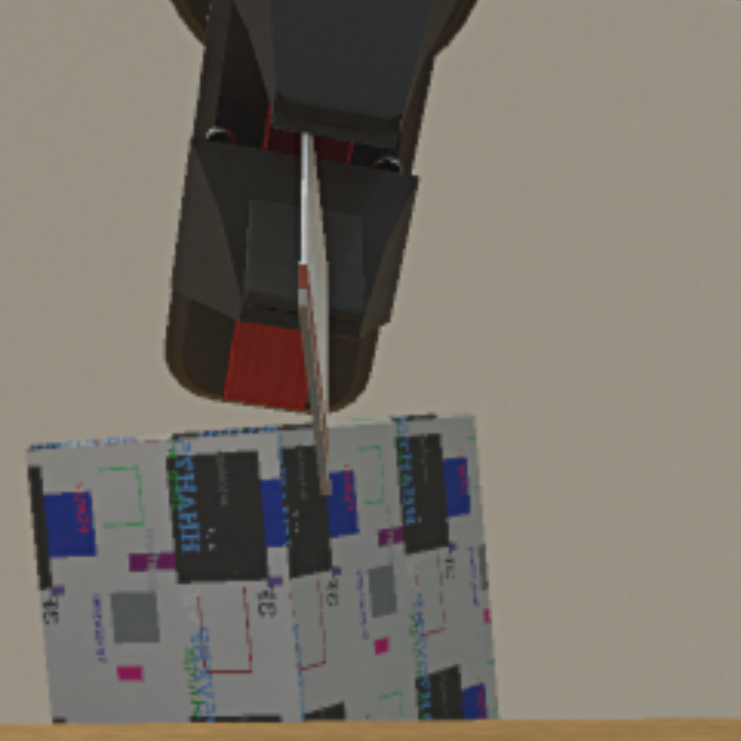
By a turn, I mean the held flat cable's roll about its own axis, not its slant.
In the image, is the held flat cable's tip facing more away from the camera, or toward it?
Toward

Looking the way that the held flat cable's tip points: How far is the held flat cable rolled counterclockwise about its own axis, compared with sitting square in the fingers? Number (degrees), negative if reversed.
-15

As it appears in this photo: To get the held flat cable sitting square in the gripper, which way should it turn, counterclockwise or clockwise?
Clockwise

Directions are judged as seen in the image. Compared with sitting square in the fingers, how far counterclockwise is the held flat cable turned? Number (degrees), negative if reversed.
15
